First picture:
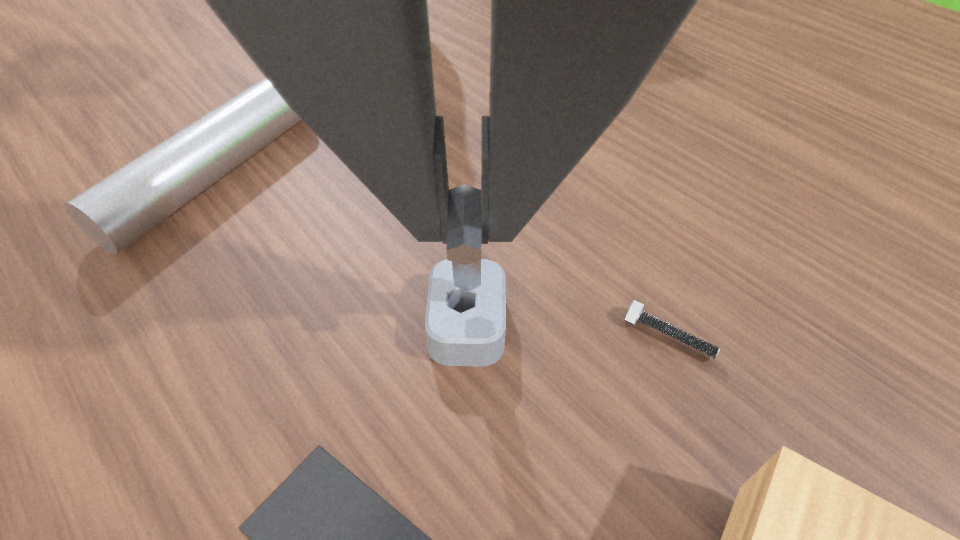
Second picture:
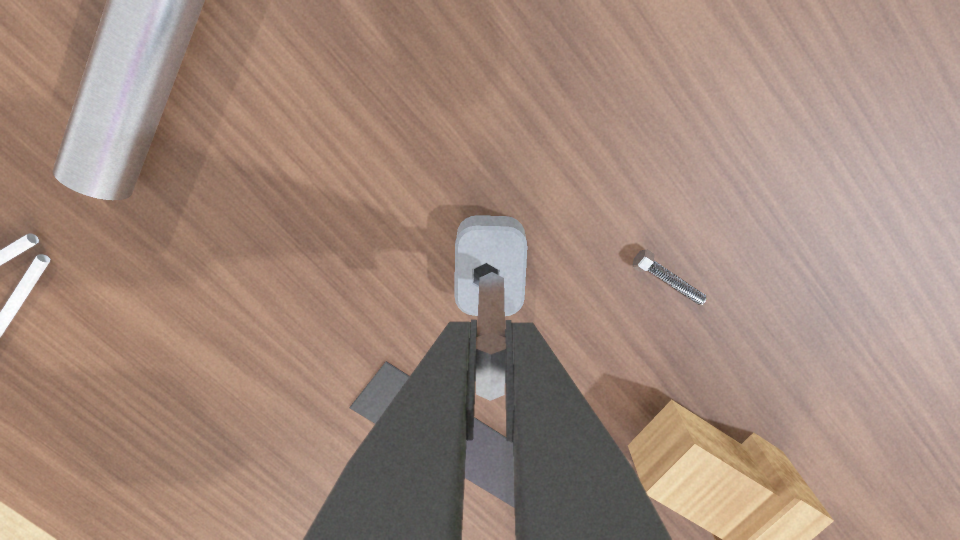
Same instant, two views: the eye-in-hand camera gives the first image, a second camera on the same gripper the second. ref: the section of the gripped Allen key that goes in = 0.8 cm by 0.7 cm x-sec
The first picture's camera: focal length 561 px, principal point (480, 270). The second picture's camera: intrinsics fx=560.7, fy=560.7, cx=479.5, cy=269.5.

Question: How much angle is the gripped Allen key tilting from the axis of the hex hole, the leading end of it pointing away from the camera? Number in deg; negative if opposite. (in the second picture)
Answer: -12

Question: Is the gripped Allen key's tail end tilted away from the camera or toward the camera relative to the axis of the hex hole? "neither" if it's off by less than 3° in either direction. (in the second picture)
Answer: Away

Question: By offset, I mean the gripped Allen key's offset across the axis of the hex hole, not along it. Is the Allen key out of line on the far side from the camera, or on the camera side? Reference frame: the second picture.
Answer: On the camera side, 1.0 mm.

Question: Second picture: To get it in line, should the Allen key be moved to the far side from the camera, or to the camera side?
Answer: To the far side from the camera, 1.0 mm.
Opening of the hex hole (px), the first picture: (461, 299)
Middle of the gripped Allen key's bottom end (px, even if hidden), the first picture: (467, 279)
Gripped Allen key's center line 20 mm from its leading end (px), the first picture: (465, 238)
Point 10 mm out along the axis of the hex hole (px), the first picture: (460, 275)
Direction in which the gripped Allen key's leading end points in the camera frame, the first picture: [0.00, 0.48, 0.88]
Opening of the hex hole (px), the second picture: (485, 276)
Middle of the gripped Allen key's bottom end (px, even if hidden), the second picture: (491, 282)
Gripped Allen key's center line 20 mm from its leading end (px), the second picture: (491, 326)
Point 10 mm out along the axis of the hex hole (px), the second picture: (485, 289)
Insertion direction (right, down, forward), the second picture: [0.01, -0.36, 0.93]
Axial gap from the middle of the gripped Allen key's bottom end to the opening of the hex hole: 7.2 mm
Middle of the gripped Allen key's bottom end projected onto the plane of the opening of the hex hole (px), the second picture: (491, 273)
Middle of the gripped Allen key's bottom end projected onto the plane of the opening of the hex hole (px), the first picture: (467, 296)

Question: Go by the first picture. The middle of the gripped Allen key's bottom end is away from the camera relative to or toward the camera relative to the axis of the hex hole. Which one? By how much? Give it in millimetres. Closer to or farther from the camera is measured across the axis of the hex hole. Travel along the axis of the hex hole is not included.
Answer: 1.0 mm away

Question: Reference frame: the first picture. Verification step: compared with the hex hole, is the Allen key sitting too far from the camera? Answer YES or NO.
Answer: YES
